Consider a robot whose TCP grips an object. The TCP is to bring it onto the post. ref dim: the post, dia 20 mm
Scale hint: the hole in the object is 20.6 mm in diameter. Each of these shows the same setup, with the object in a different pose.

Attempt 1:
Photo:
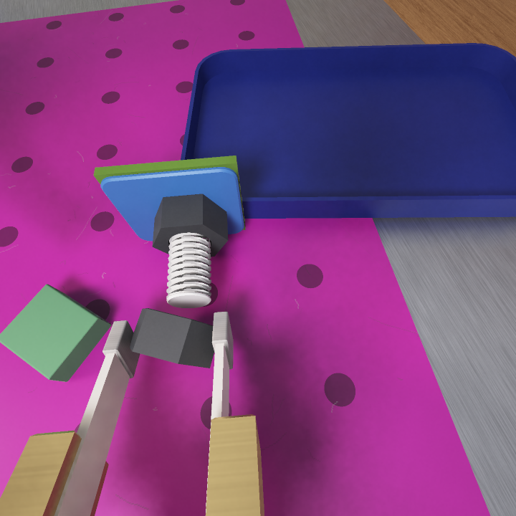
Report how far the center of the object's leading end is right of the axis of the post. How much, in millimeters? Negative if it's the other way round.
-3.3

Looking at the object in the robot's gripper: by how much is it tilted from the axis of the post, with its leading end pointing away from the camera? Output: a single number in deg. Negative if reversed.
-13.1

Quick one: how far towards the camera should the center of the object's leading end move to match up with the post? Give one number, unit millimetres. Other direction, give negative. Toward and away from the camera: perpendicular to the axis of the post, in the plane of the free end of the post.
3.5
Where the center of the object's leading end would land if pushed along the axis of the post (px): [181, 304]

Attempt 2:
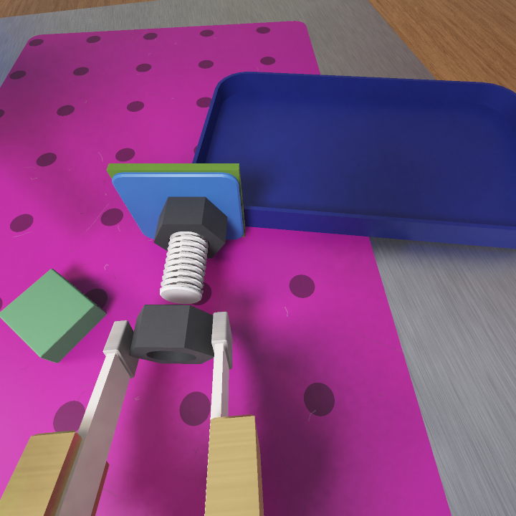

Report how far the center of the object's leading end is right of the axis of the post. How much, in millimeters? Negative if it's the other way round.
0.0

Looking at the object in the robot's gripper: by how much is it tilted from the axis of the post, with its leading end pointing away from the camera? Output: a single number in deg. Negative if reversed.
-0.2

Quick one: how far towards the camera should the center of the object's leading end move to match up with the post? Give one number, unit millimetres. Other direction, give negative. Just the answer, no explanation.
-0.2
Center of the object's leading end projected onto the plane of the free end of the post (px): [180, 296]

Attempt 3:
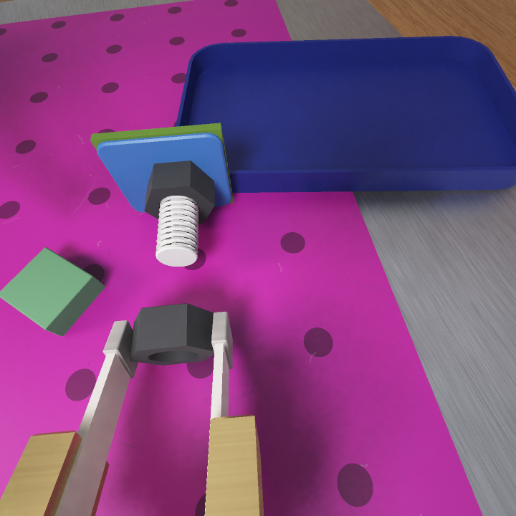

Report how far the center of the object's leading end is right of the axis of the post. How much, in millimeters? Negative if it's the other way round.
0.5

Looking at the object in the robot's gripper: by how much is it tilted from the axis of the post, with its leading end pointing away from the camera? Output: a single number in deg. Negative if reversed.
1.0

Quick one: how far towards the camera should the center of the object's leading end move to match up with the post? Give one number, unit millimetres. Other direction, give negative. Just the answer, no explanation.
4.0
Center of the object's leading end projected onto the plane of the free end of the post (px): [177, 262]
